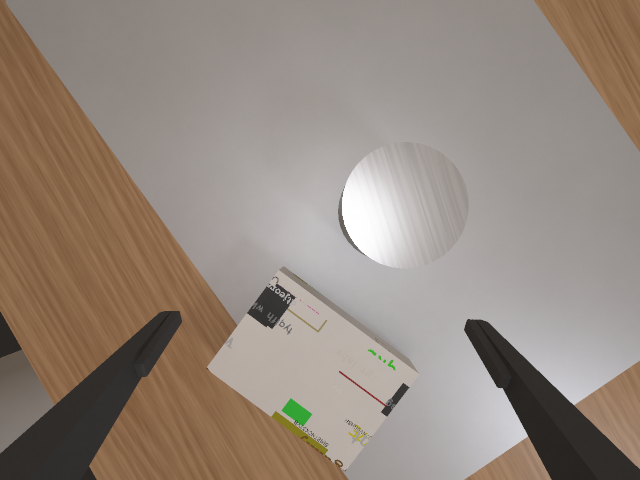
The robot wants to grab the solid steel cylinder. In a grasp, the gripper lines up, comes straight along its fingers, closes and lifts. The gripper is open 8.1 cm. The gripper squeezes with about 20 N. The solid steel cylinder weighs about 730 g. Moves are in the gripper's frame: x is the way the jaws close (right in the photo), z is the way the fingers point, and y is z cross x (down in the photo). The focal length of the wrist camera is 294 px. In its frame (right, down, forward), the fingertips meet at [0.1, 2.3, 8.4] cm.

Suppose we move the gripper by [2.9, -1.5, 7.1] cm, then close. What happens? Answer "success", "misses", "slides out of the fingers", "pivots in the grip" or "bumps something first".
success

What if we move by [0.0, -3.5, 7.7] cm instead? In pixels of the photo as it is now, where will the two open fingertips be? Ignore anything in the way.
[240, 147] and [413, 151]

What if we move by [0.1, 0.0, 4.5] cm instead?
[232, 244] and [423, 249]

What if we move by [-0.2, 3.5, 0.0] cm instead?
[196, 396] and [435, 404]

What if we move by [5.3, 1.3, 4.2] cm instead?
[353, 278] and [542, 283]
